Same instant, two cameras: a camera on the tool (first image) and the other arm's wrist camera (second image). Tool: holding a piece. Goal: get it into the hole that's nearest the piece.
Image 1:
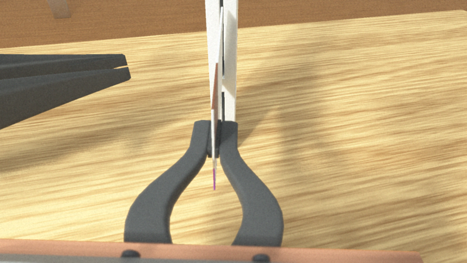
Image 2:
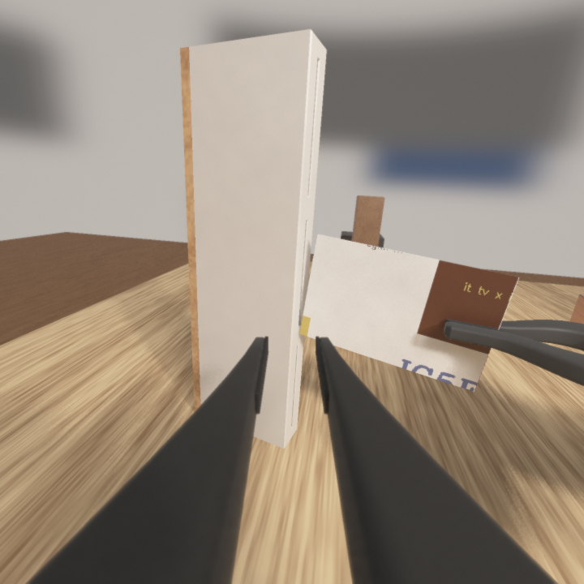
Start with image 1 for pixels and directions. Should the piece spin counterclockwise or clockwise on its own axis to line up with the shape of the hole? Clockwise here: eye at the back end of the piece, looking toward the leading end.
counterclockwise

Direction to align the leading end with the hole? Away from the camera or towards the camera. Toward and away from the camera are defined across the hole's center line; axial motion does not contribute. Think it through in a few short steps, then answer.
Image 1: leading end at (221, 49), hole at (222, 39)
Image 2: leading end at (308, 286), hole at (303, 276)
Let g be the gap along the axis, d the offset away from image 1's camera, and s the offset to the right in image 1
s ≈ 0.6 mm
In image 1 it looks 5.7 mm out along the axis: 0.41 g + 0.91 d = 5.7
In image 2 it looks 3.4 mm out along the axis: 0.94 g + 0.05 d + 0.35 s = 3.4
Solving: g = 3.1 mm, d = 4.9 mm
Answer: towards

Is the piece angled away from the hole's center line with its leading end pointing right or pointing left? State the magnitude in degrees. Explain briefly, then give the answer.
Leading end at (221, 49)
50 mm back along its center line: (217, 101)
If it were straight, that would be at (215, 94)
The difference has a component of 2.8 px right
At about 1.97 px/mm, that's 2.8 / 1.97 = 1.4 mm
Its back end leans asin(1.4 / 50) = 2° that way, so its leading end points left
Answer: 2° left

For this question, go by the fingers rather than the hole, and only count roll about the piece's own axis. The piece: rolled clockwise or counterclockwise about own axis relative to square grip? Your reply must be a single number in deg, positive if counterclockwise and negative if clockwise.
-2

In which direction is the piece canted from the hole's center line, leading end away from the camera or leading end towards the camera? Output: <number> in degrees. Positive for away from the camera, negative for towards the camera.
-5

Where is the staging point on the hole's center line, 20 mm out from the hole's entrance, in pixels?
(220, 54)

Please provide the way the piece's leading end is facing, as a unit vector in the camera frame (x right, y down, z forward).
[0.01, -0.73, 0.68]

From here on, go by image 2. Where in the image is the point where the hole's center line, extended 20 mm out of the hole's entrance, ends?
(340, 282)

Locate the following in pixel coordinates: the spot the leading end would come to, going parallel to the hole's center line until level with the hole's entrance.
(302, 285)

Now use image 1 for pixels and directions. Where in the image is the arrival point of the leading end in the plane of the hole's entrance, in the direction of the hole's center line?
(222, 47)
